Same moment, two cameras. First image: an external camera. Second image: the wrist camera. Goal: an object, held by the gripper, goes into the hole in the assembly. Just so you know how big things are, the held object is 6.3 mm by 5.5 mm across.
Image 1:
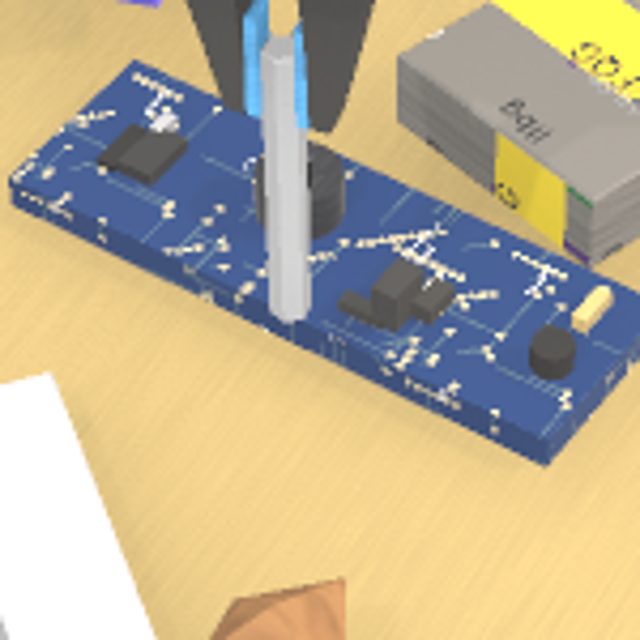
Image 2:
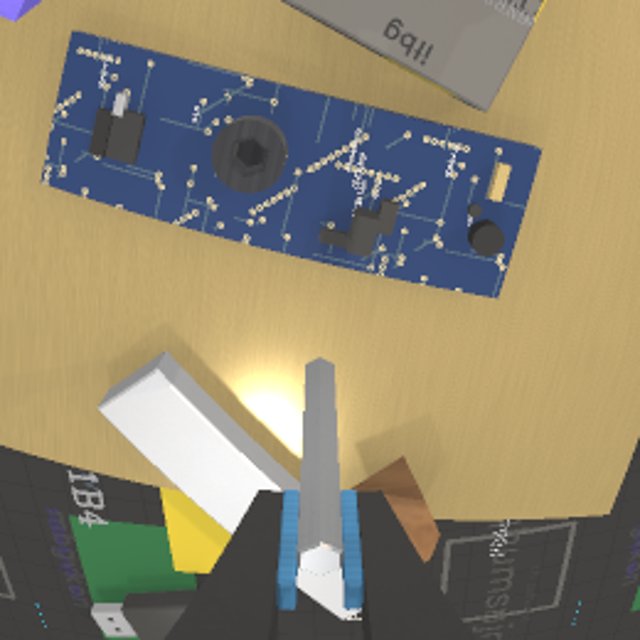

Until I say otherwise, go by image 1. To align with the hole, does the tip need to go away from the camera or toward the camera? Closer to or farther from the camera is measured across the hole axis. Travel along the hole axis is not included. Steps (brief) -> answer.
Tip at [290, 310], hole at [299, 171]
Gap along the axis ≈ 11.8 mm
Pushed straight in, it lands at [292, 363]
Its miss has a component of 191.2 px toward the camera
Scale that way ≈ 4.49 px/mm
Offset = 191.2 / 4.49 = 42.6 mm
Answer: Away
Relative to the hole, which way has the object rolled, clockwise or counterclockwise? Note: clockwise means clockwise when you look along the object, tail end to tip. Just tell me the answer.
Counterclockwise
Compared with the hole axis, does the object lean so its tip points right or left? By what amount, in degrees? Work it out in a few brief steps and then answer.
Tip at [290, 310]
50 mm back along its center line: [282, 65]
If it were straight, that would be at [282, 65]
The difference has a component of 0.0 px left
At about 7.04 px/mm, that's 0.0 / 7.04 = 0.0 mm
Its tail end leans asin(0.0 / 50) = 0° that way
Answer: 0 degrees
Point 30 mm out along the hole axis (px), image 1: [295, 33]
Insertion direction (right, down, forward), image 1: [0.02, 0.70, 0.71]
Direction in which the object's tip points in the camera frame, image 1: [0.02, 0.70, 0.71]
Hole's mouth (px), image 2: [248, 156]
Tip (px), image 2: [320, 370]
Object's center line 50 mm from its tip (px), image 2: [320, 543]
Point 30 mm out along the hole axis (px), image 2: [226, 188]
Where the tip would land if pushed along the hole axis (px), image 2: [320, 344]
